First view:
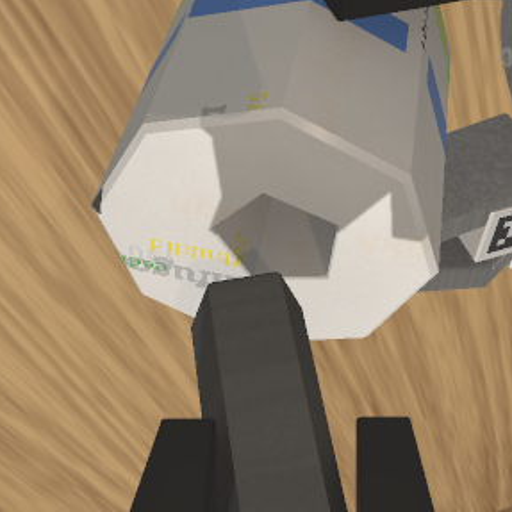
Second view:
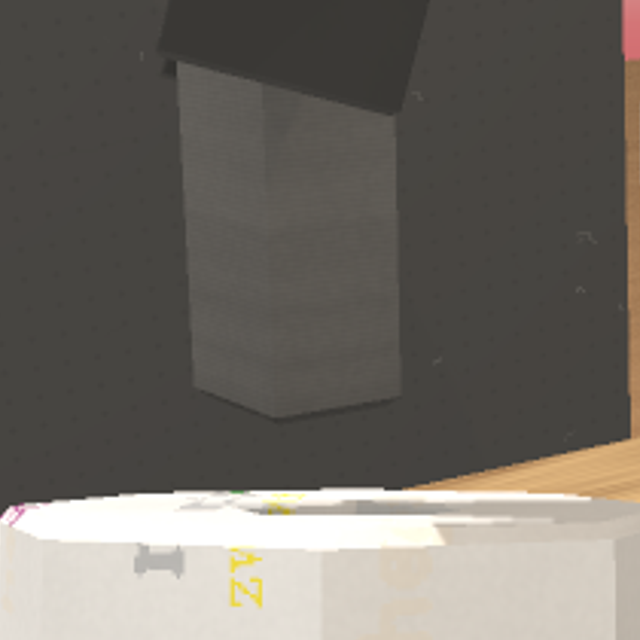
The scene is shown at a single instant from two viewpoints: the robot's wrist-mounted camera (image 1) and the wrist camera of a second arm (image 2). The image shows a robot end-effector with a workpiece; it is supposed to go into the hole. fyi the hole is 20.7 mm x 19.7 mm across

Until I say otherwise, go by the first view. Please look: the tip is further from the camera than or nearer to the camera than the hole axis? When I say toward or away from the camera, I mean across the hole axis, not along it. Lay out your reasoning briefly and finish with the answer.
The first view: tip at [245, 301], hole at [278, 242]
The second view: tip at [305, 391], hole at [352, 507]
Let g be the gap along the axis, d the offset away from the first view's camera, and s the offset to the right in the first view
s ≈ -2.9 mm
In the first view it looks 10.0 mm out along the axis: 0.76 g + 0.65 d + 0.01 s = 10.0
In the second view it looks -4.0 mm across the axis (right is positive): -1.0 d - 0.1 s = -4.0
Solving: g = 9.5 mm, d = 4.3 mm
=> further
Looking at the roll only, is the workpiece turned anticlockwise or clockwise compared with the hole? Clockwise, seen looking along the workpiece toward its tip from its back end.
anticlockwise
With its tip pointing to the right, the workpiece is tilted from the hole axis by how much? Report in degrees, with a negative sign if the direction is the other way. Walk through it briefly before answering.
Tip at [245, 301]
30 mm back along its center line: [277, 488]
If it were straight, that would be at [200, 484]
The difference has a component of 76.8 px to the right
At about 7.52 px/mm, that's 76.8 / 7.52 = 10.2 mm
Its back end leans asin(10.2 / 30) = 20° that way, so its tip points to the left
=> -20
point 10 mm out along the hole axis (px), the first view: [266, 291]
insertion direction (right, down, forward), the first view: [0.14, -0.62, 0.77]
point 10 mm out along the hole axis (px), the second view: [352, 385]
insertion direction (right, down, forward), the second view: [0.00, 1.00, -0.09]
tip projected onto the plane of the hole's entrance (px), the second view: [304, 505]
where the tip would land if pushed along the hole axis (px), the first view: [256, 255]
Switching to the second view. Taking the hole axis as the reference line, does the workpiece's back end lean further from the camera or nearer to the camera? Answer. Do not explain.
nearer
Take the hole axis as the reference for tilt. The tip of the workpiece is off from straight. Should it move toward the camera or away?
toward
